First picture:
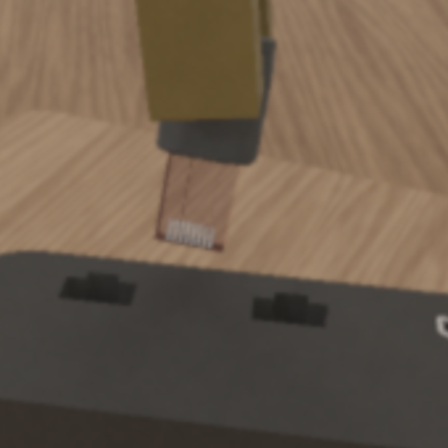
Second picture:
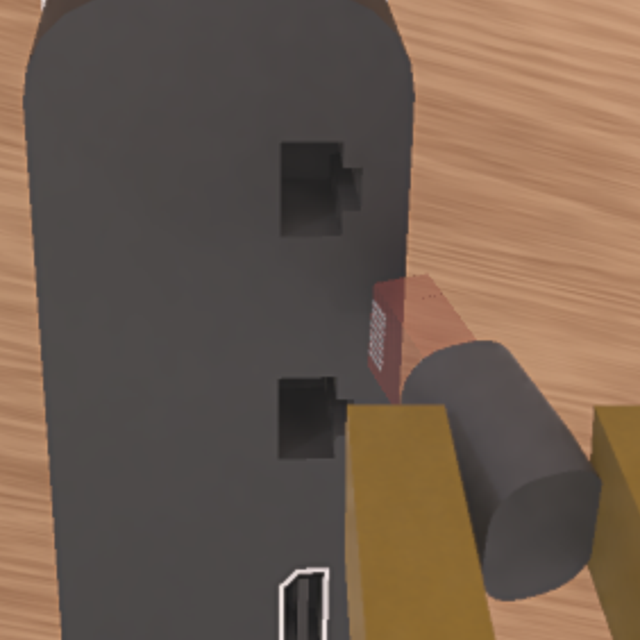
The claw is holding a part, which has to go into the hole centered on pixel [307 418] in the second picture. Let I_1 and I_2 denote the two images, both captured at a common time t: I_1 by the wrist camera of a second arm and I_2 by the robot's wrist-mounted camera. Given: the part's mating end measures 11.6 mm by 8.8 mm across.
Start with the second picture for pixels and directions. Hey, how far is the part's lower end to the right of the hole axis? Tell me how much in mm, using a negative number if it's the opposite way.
12.5
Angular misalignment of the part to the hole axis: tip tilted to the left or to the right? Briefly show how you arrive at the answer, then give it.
Tip at [396, 318]
30 mm back along its center line: [519, 502]
If it were straight, that would be at [439, 491]
The difference has a component of 79.0 px to the right
At about 10.47 px/mm, that's 79.0 / 10.47 = 7.5 mm
Its rear end leans asin(7.5 / 30) = 14° that way, so its tip points to the left
So: left
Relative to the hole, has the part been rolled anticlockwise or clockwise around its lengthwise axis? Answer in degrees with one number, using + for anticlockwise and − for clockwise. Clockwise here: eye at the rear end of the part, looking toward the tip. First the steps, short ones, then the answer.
Across its tip, its midline runs from [360, 325] to [431, 311]
Matched to the hole, that would run from [360, 325] to [431, 311]
So it's rolled about 0°
So: 0
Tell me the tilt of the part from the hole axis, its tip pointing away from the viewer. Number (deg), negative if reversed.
-8
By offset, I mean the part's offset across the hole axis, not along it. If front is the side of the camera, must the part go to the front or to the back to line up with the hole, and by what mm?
To the back, 15.7 mm.
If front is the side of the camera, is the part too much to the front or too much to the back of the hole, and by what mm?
Too much to the front, 15.7 mm.
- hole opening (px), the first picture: [289, 311]
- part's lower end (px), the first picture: [190, 242]
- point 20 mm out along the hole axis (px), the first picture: [302, 201]
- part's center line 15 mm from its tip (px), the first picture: [205, 154]
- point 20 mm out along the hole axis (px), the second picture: [321, 530]
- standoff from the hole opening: 5.6 mm
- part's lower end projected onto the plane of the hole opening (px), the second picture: [390, 292]
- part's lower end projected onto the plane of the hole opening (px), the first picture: [188, 270]
